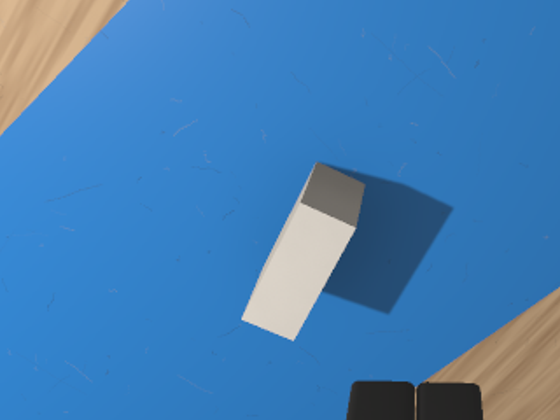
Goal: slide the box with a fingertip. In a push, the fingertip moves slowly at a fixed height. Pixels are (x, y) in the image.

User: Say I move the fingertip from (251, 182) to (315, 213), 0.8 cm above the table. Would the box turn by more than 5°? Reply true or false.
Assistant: true

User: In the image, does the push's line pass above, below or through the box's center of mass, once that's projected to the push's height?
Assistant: Above it

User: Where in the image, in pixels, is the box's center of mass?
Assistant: (305, 249)

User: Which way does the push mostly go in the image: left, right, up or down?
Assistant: right
